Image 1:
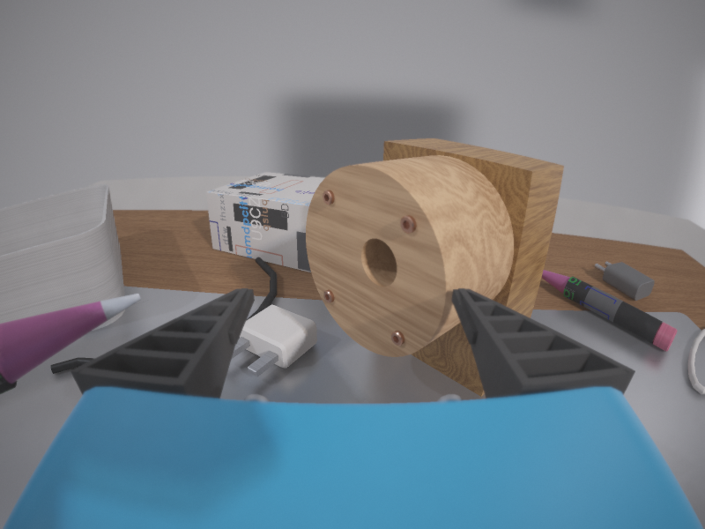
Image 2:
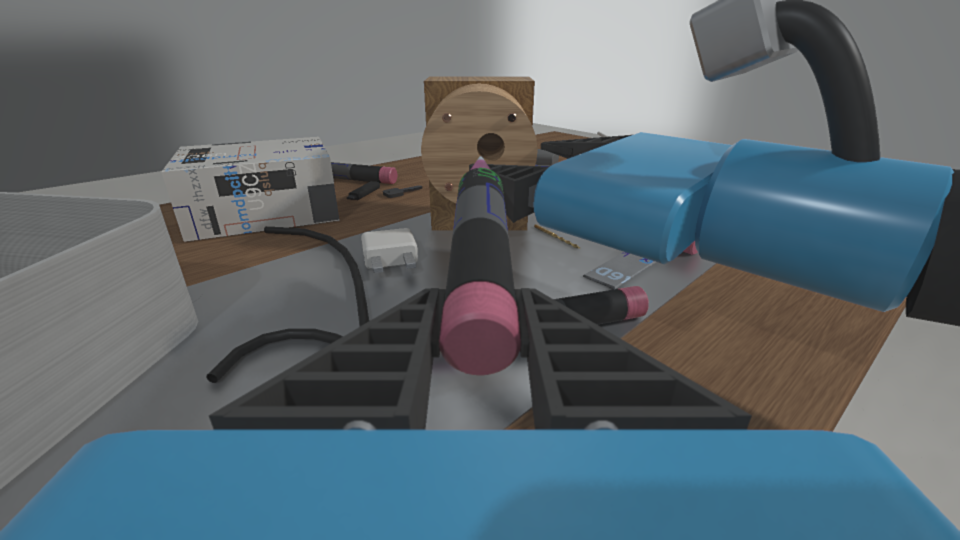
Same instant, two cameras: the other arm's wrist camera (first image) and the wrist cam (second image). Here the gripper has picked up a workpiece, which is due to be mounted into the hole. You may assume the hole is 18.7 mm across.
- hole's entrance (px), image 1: [378, 262]
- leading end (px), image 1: [139, 296]
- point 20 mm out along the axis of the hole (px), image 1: [337, 278]
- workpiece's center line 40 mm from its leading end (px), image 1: [9, 350]
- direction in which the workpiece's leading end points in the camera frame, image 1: [0.75, -0.33, 0.58]
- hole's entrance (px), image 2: [490, 147]
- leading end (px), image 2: [480, 158]
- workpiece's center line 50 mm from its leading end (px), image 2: [480, 195]
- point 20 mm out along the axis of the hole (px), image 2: [491, 154]
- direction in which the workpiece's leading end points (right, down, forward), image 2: [0.00, -0.51, 0.86]
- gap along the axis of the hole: 83.3 mm
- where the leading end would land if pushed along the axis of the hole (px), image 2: [480, 127]
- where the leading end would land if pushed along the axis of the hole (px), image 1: [366, 226]
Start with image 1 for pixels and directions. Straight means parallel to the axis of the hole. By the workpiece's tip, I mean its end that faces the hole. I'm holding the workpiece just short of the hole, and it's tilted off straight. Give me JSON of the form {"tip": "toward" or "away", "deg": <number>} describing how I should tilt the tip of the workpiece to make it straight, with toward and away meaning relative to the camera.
{"tip": "away", "deg": 2}
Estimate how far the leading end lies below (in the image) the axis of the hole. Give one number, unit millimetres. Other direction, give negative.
-14.3
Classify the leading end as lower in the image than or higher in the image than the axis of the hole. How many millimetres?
higher, 14.3 mm
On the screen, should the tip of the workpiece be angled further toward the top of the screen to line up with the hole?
No
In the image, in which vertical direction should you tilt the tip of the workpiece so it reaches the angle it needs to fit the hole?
Down
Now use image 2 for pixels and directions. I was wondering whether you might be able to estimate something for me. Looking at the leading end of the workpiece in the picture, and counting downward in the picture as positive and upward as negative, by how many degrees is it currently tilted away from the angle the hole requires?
-3°
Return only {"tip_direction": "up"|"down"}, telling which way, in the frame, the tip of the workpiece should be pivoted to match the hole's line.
{"tip_direction": "down"}
